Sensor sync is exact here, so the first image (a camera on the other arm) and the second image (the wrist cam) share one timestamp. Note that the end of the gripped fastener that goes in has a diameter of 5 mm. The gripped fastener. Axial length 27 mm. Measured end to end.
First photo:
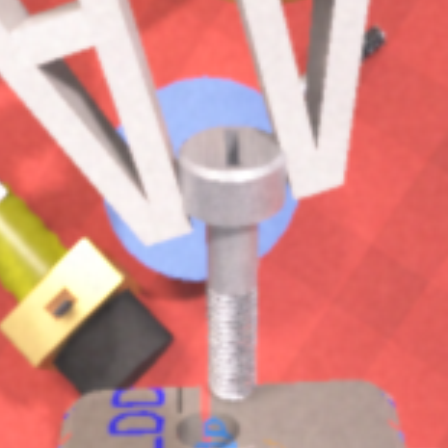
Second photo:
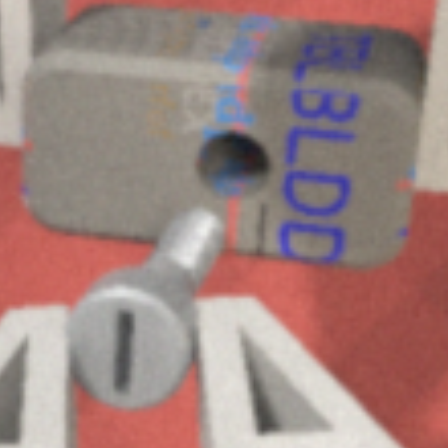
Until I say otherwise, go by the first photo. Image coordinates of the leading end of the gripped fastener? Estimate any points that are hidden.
(232, 385)
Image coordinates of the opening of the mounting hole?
(207, 430)
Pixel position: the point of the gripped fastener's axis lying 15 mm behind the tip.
(232, 263)
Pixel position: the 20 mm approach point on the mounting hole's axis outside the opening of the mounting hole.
(197, 248)
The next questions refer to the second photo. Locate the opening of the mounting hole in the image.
(233, 166)
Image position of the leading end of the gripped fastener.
(197, 234)
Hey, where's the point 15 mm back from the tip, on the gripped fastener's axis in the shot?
(159, 295)
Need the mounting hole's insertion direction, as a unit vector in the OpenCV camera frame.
[0.26, -0.43, 0.86]
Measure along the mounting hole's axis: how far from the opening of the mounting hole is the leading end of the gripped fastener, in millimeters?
1 mm
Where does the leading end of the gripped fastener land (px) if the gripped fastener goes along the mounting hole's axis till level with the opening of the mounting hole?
(199, 231)
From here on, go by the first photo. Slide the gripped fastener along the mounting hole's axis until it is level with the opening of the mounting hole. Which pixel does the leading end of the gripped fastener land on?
(232, 391)
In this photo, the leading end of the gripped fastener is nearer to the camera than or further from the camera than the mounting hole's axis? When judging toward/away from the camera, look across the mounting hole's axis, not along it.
further
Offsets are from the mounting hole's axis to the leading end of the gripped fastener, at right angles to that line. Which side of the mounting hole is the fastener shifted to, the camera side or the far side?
The far side, 6 mm.
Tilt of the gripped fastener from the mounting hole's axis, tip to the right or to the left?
left
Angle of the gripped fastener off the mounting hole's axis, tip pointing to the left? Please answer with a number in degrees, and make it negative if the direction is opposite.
+2
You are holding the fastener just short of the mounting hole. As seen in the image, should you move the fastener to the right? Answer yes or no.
No
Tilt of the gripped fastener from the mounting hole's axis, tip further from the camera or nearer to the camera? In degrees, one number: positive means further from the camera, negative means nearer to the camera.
+5
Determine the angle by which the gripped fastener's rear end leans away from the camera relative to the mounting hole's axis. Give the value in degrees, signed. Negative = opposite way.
-5
